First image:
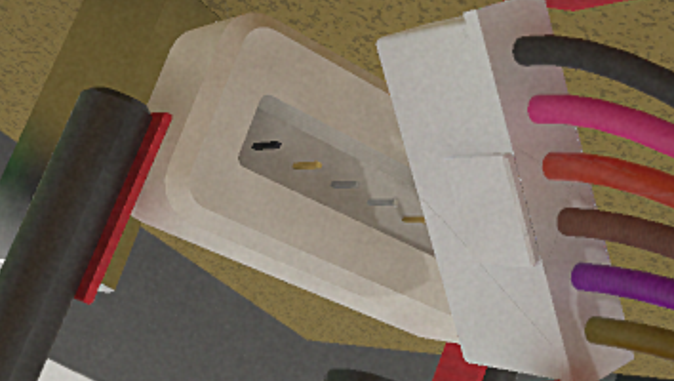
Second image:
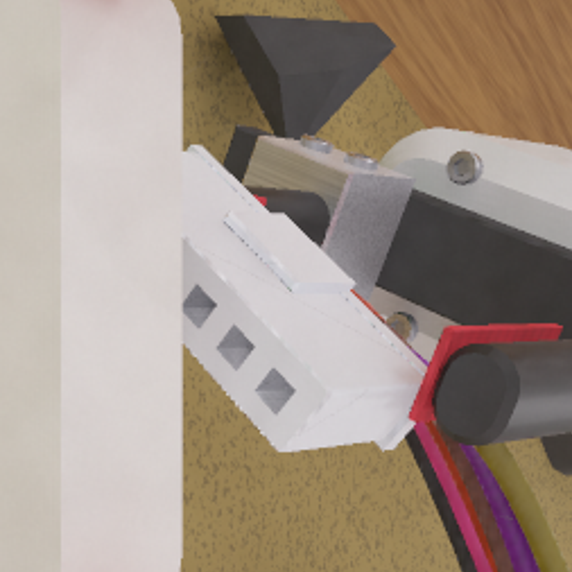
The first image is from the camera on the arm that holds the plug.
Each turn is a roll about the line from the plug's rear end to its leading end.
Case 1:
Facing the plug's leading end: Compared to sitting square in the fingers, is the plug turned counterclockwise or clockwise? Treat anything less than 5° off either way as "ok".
Clockwise
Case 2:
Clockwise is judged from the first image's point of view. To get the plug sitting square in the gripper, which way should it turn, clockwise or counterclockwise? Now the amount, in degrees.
Clockwise, 18°
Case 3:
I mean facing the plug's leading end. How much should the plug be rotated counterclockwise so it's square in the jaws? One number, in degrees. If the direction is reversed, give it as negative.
18
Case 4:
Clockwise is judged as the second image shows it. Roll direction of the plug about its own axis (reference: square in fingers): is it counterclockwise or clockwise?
Clockwise
